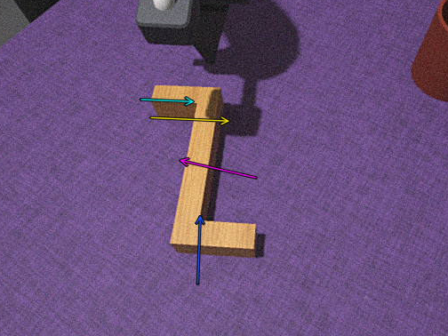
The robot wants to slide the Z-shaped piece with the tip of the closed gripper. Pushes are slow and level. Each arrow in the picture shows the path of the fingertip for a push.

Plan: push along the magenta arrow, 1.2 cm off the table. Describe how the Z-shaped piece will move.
It slides along with almost no turn.
